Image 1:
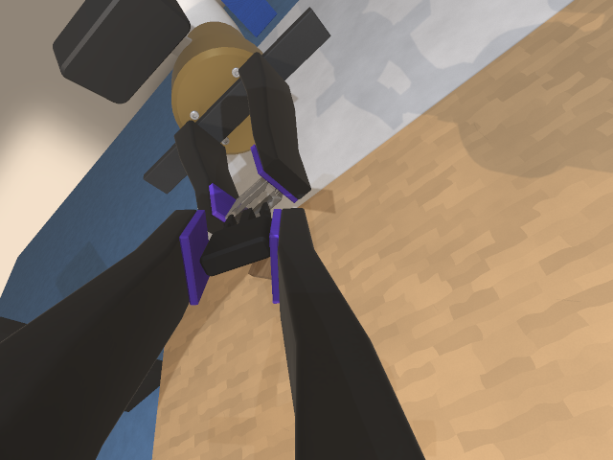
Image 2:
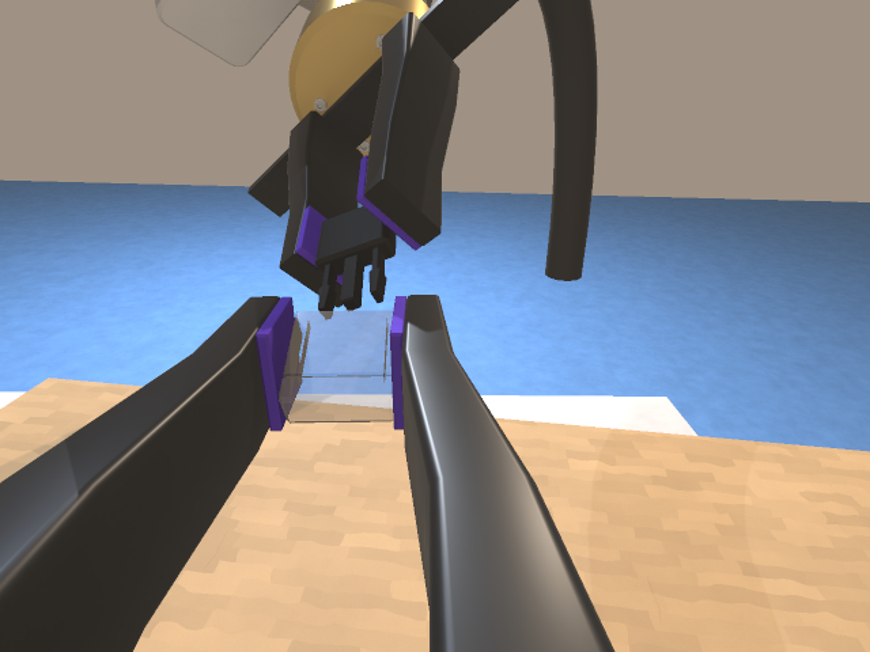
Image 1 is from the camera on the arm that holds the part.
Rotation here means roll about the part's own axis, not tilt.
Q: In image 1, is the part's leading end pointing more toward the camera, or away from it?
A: Away
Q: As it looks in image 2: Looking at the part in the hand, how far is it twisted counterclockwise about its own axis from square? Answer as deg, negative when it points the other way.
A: -19
